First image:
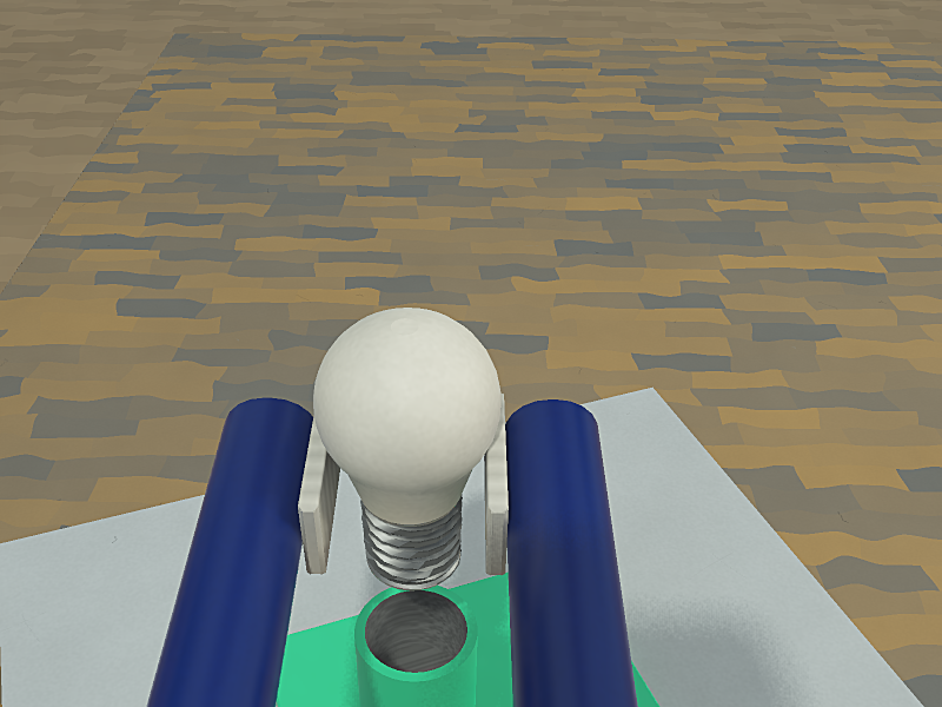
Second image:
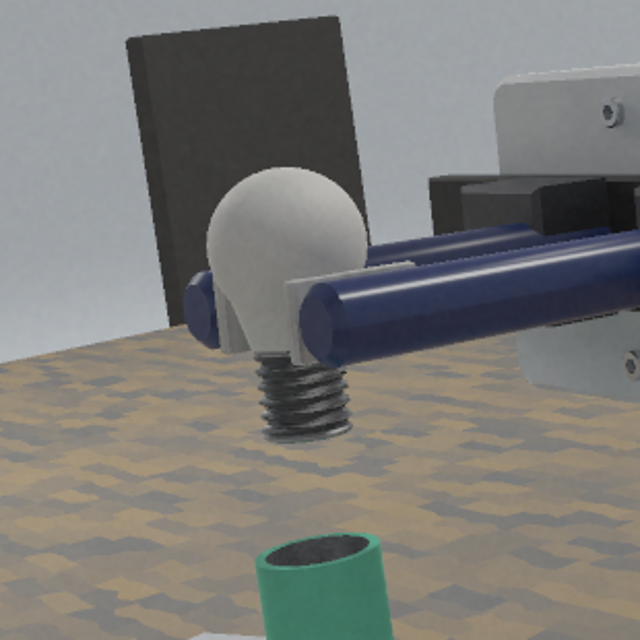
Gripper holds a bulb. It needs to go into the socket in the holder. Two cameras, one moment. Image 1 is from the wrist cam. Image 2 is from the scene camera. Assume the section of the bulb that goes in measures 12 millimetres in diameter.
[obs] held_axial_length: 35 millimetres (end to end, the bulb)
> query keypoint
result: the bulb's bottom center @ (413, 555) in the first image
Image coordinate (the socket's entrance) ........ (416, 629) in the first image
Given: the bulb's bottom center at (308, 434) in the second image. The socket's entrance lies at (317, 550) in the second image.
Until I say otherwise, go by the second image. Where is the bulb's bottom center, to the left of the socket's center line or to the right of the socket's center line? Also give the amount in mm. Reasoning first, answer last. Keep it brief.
Bottom at (308, 434), socket at (317, 550)
Gap along the axis ≈ 15.4 mm
Pushed straight in, it lands at (325, 548)
Its miss has a component of 7.9 px right
Scale that way ≈ 7.81 px/mm
Offset = 7.9 / 7.81 = 1.0 mm
Answer: Right, 1.0 mm
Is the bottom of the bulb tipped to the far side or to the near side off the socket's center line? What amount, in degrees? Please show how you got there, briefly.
If it were straight, the bulb would be seen about 79° from end-on
It's seen about 79° from end-on
Its back end leans 79 - 79 = 0°
Answer: 0°
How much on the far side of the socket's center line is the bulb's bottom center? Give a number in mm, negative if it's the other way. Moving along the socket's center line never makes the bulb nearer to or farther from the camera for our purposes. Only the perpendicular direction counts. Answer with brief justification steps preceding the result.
The second image: bottom at (308, 434), socket at (317, 550)
The first image: bottom at (413, 555), socket at (416, 629)
Let g be the gap along the axis, d the offset away from the second image's camera, and s the offset to the right in the second image
s ≈ 1.0 mm
In the second image it looks 15.1 mm out along the axis: 0.97 g + 0.25 d = 15.1
In the first image it looks -0.1 mm across the axis (right is positive): 0.86 d - 0.51 s = -0.1
Solving: g = 15.4 mm, d = 0.5 mm
Answer: 0.5
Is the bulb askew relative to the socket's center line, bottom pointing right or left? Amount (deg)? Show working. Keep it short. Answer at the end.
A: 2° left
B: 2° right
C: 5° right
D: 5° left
Bottom at (308, 434)
30 mm back along its center line: (283, 206)
If it were straight, that would be at (275, 207)
The difference has a component of 8.3 px right
At about 7.96 px/mm, that's 8.3 / 7.96 = 1.0 mm
Its back end leans asin(1.0 / 30) = 2° that way, so its bottom points left
Answer: A
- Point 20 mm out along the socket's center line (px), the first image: (413, 522)
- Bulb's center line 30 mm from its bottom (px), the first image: (406, 364)
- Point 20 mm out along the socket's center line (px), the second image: (295, 402)
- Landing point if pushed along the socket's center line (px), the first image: (415, 636)
